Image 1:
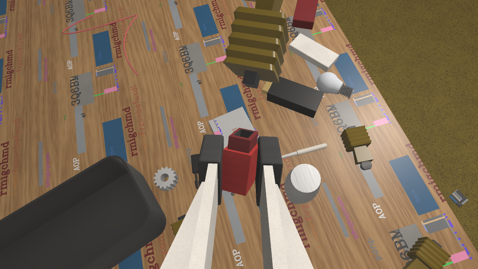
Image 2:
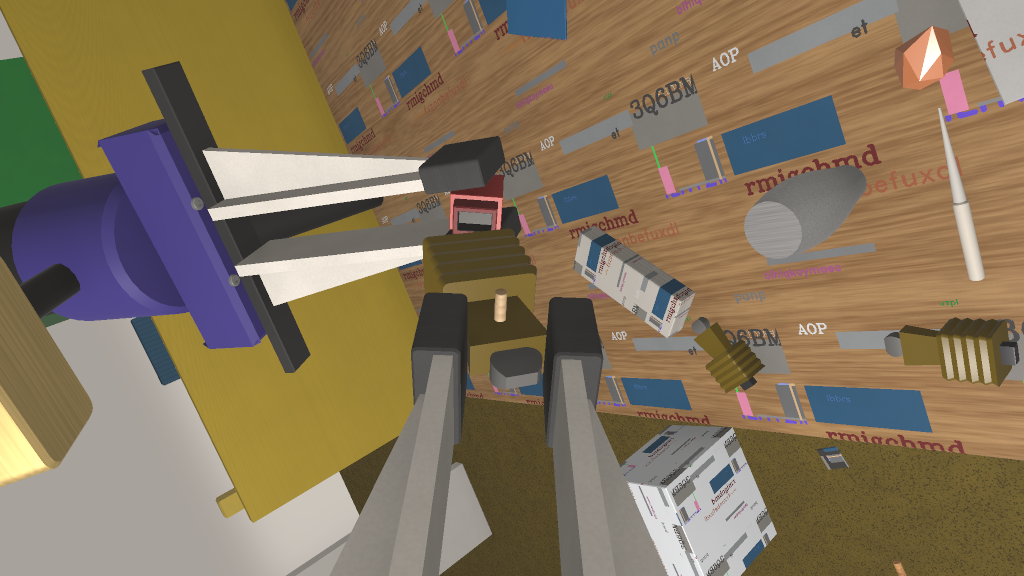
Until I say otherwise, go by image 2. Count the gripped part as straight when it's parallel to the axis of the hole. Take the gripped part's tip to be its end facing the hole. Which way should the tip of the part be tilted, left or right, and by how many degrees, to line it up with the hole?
Right, 17 degrees

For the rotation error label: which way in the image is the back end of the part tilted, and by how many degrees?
Right, 17°

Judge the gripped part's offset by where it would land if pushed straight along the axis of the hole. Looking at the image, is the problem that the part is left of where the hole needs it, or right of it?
It's left of it.
